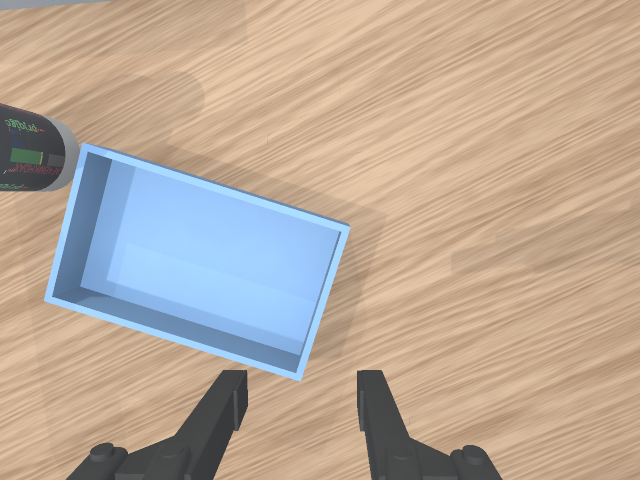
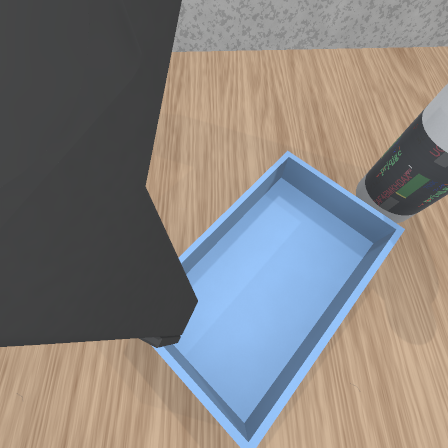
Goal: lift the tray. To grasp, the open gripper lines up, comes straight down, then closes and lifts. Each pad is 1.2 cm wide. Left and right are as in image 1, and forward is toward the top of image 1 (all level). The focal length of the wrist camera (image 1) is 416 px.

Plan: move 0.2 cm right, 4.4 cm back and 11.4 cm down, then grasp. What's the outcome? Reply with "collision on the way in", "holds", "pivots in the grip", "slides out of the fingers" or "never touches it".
collision on the way in

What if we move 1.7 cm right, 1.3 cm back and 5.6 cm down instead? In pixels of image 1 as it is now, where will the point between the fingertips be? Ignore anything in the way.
(347, 358)

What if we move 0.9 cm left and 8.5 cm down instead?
(296, 314)

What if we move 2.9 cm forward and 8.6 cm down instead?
(313, 260)

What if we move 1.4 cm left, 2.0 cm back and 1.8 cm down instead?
(268, 414)

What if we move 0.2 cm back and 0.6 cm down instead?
(303, 384)

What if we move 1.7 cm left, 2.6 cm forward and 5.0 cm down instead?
(270, 280)

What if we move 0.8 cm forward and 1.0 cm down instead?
(304, 354)
